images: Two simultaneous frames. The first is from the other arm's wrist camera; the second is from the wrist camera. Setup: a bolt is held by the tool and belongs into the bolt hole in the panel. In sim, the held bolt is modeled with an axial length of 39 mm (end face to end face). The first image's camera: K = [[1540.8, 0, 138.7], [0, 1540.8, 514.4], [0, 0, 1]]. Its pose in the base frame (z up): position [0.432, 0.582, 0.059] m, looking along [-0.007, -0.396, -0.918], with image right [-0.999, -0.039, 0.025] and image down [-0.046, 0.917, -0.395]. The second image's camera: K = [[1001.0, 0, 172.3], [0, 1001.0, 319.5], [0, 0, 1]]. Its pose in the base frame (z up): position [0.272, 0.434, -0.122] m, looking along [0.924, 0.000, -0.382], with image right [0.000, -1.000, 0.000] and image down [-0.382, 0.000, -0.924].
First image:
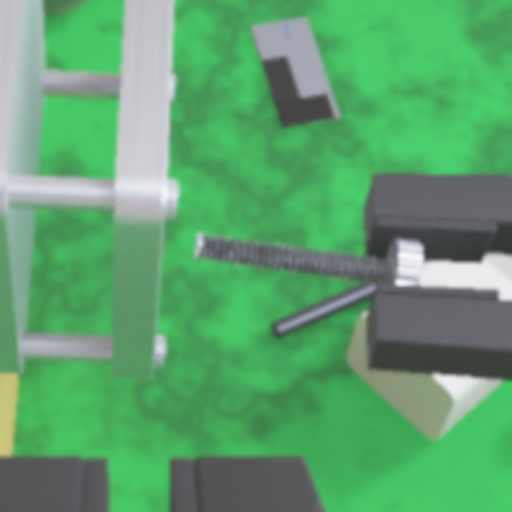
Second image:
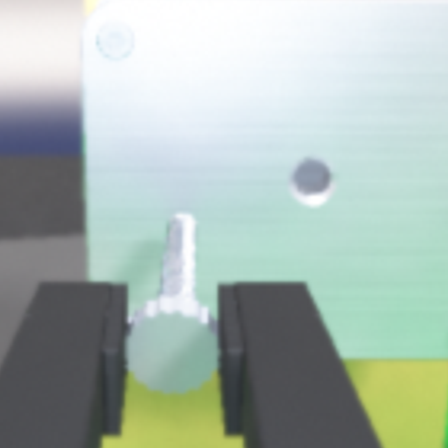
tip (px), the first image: [196, 245]
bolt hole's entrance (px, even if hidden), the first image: [165, 124]
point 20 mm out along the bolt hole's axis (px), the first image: [279, 129]
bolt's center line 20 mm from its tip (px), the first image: [309, 261]
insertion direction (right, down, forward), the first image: [-1.00, -0.05, -0.01]
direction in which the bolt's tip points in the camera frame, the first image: [-0.99, -0.12, -0.09]
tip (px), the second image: [182, 228]
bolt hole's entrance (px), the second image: [312, 180]
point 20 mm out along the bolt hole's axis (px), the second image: [331, 215]
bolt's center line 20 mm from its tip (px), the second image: [177, 285]
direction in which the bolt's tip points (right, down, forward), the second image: [0.04, -0.48, 0.88]
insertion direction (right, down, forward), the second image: [0.00, -0.38, 0.92]
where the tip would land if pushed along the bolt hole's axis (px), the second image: [181, 216]
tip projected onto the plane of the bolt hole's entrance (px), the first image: [160, 244]
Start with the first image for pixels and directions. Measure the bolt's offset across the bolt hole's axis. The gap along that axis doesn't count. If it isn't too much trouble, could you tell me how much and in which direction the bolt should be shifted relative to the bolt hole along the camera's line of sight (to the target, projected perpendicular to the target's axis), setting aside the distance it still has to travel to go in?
7 mm away from the camera
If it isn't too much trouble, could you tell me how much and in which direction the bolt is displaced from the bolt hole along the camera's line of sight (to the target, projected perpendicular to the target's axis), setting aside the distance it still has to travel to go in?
7 mm toward the camera
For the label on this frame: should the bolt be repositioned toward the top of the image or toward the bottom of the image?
Top
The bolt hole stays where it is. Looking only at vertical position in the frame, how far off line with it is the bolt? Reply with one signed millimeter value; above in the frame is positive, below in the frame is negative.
-21 mm
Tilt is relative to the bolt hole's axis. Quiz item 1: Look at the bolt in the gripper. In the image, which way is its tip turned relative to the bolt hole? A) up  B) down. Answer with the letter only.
A
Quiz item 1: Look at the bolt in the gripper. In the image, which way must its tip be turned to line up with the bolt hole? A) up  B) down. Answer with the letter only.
B
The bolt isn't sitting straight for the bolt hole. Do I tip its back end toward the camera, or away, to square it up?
Toward
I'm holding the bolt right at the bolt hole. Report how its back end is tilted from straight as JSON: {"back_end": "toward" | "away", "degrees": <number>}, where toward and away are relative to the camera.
{"back_end": "away", "degrees": 4}
